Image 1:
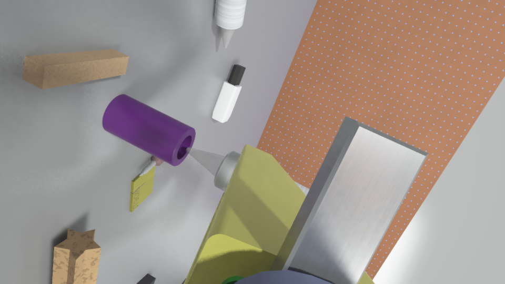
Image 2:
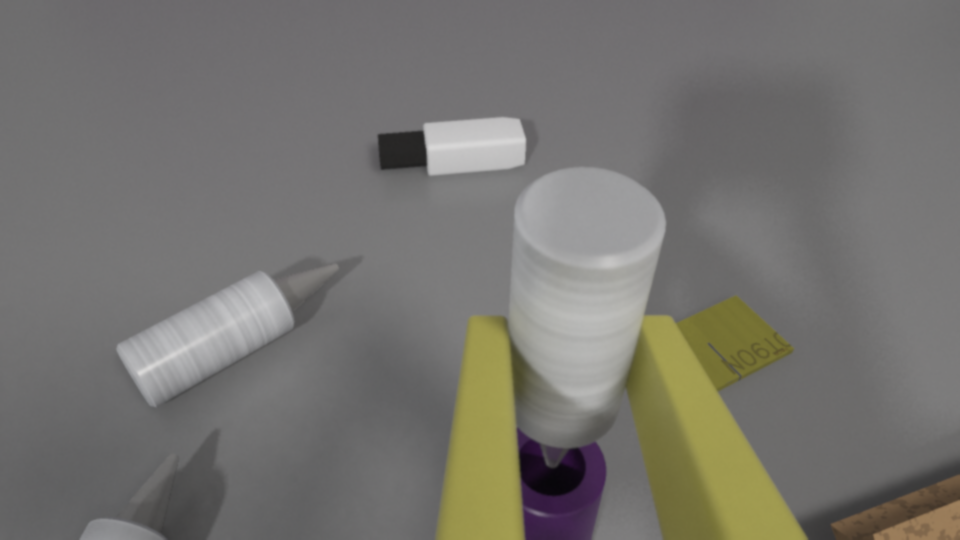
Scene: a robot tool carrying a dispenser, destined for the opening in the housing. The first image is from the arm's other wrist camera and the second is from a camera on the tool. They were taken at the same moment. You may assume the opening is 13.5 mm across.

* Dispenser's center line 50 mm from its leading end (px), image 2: x=579, y=282
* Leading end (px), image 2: x=552, y=461
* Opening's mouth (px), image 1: x=184, y=147

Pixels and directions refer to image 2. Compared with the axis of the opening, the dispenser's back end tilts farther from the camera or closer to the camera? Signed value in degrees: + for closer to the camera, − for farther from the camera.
1
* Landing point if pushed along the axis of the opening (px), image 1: x=184, y=147
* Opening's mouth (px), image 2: x=551, y=464
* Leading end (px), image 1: x=187, y=149
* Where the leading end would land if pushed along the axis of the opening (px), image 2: x=551, y=467
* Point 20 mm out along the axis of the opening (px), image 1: x=219, y=165

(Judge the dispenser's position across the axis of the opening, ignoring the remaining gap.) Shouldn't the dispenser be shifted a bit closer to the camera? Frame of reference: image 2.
No

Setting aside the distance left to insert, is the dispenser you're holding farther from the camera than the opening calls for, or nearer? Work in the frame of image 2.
Nearer
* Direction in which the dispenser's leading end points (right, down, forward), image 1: [-0.88, -0.44, 0.18]
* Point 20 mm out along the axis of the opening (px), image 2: x=559, y=404
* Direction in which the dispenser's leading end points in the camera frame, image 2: [-0.01, 0.70, 0.71]

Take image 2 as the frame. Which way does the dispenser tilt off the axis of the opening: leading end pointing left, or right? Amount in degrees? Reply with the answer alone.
0 degrees
